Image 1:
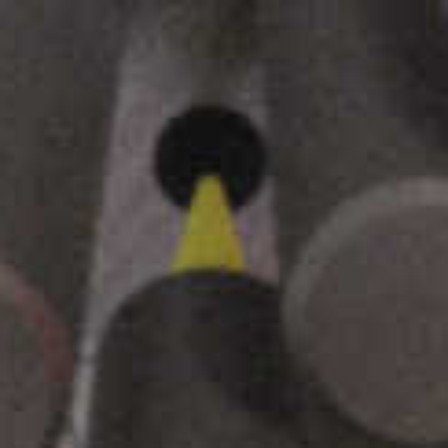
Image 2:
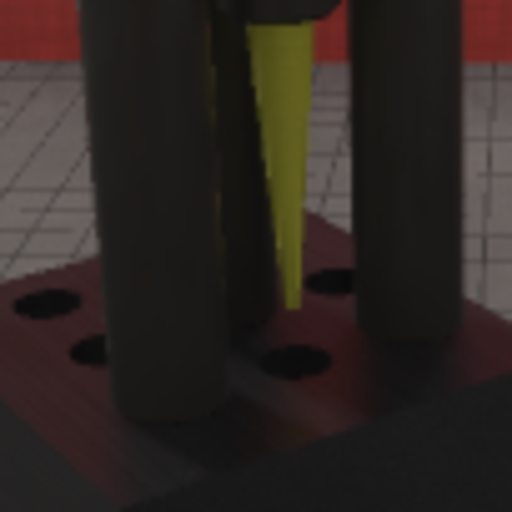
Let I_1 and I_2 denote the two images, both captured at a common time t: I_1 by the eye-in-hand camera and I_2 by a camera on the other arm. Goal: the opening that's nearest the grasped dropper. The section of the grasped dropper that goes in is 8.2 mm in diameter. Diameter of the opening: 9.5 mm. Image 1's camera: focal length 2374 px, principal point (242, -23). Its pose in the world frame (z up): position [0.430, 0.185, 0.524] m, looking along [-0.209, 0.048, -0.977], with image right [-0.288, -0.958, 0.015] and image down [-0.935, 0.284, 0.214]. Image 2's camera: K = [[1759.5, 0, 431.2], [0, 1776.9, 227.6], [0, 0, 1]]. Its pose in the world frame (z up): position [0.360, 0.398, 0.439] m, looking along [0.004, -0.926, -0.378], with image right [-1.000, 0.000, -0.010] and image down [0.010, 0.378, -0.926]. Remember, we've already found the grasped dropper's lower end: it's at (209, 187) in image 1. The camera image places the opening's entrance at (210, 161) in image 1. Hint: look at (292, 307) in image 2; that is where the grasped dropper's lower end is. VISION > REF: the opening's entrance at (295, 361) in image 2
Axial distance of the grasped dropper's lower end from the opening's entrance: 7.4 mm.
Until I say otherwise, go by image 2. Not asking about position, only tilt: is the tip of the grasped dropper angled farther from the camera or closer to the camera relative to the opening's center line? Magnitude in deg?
0 degrees
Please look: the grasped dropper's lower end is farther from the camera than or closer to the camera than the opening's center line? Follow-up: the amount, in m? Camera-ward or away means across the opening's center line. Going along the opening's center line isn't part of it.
0.0000 m
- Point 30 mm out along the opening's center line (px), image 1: (211, 289)
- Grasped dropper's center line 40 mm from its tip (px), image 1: (209, 387)
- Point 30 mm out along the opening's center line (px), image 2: (286, 132)
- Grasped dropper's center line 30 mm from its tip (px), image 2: (282, 72)
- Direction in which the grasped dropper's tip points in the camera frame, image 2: [0.01, 0.93, 0.38]
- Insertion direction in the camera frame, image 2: [0.01, 0.93, 0.38]
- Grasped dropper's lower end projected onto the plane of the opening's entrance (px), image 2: (294, 362)
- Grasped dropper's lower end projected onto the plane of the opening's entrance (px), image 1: (209, 159)
